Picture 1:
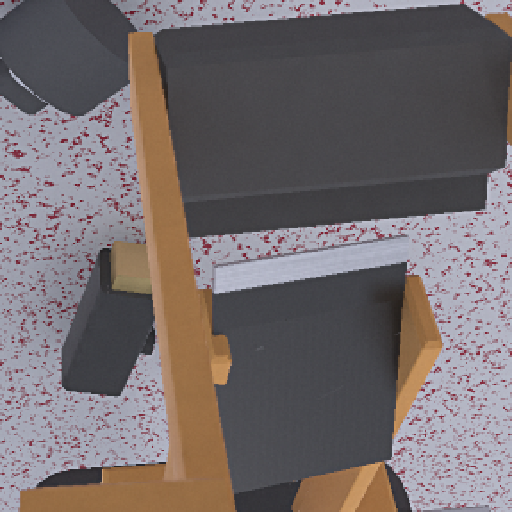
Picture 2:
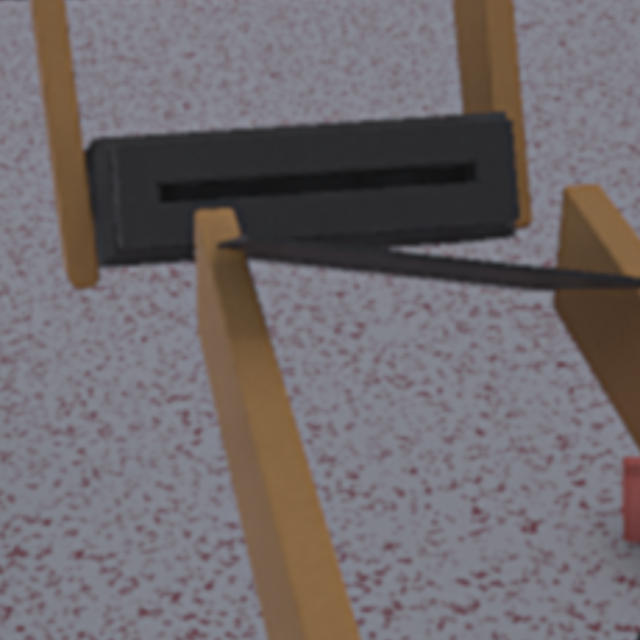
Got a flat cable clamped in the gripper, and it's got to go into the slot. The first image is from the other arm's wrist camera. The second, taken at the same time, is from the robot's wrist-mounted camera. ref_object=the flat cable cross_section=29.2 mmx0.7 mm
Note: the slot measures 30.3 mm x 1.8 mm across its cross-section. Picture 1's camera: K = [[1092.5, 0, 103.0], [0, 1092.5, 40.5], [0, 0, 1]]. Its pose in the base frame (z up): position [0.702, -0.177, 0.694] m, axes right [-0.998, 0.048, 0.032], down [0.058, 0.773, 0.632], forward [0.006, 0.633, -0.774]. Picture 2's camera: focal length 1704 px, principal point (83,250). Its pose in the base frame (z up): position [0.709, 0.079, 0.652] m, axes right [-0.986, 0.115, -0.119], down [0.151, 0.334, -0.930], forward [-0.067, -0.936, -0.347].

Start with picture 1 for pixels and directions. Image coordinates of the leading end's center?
(313,250)

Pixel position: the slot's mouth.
(325,207)

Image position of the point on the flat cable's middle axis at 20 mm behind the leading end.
(307,375)

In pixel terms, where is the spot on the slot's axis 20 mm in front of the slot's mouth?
(324,343)

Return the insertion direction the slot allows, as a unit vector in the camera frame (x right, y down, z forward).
[-0.06, -0.95, -0.30]

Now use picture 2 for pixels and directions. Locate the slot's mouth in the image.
(319,183)

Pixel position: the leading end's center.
(360,269)

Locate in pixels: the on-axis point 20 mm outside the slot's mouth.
(368,165)

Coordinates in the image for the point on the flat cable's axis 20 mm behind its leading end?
(409,265)

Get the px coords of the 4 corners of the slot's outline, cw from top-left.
(159,184), (476,163), (477,182), (160,203)

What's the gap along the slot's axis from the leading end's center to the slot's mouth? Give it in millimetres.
10.8 mm

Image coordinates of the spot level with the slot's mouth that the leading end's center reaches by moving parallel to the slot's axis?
(334,272)

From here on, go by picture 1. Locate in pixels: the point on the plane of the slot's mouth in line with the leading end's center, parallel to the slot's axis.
(313,178)

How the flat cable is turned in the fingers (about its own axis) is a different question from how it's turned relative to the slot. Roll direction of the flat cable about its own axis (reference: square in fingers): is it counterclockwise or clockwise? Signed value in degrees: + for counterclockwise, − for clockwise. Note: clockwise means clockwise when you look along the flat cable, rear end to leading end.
-10

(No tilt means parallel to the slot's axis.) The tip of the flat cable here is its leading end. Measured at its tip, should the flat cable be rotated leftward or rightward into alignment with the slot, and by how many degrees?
Leftward, 2°

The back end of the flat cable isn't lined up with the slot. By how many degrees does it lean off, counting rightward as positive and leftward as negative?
-2°

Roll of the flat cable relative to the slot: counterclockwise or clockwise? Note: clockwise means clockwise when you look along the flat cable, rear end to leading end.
Clockwise

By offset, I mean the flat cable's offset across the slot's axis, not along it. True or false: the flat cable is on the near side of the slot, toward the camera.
False

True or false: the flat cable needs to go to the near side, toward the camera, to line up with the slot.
True

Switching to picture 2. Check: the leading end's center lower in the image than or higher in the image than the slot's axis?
Lower
